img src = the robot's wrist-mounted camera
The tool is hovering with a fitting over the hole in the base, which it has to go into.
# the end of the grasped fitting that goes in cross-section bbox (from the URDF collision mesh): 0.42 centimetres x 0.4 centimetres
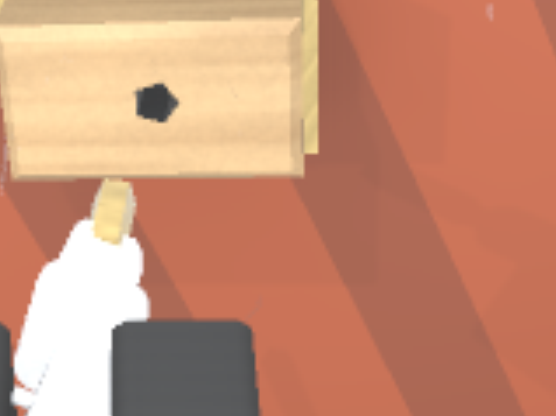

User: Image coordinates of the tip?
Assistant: x=115, y=194

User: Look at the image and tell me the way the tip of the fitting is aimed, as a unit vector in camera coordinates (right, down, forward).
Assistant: [0.13, -0.50, 0.86]

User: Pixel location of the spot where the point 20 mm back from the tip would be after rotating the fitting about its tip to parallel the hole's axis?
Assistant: x=88, y=313

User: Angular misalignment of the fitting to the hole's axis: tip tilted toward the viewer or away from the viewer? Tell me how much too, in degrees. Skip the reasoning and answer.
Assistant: 0°

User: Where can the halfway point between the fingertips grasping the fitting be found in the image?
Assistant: x=62, y=387

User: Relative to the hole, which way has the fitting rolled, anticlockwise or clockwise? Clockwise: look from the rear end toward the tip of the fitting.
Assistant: Clockwise

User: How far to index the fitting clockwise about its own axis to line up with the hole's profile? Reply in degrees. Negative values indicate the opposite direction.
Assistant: -27

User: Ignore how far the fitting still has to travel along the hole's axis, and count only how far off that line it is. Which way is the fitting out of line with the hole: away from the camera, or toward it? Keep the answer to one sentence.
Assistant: It is out of line away from the camera.

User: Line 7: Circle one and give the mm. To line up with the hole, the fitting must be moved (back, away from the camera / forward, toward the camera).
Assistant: Forward, toward the camera, 5.3 mm

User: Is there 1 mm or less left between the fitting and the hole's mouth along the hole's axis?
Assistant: No

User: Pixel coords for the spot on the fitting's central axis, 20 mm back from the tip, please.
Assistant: x=88, y=313

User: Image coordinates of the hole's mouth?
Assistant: x=155, y=103

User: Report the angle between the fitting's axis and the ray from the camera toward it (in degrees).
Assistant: 32

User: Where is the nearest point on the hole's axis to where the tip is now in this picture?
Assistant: x=145, y=153

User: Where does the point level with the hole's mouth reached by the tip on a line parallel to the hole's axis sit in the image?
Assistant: x=127, y=142

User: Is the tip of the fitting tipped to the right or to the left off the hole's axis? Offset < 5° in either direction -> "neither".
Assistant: neither

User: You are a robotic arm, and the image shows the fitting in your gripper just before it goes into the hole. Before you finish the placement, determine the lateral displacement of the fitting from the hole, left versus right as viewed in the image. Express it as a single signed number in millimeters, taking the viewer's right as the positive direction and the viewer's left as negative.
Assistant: -2.0 mm

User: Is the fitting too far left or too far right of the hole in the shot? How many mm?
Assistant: Left, 2.0 mm

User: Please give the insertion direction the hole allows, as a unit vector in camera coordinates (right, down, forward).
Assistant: [0.13, -0.50, 0.86]

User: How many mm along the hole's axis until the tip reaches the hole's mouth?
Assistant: 10.8 mm
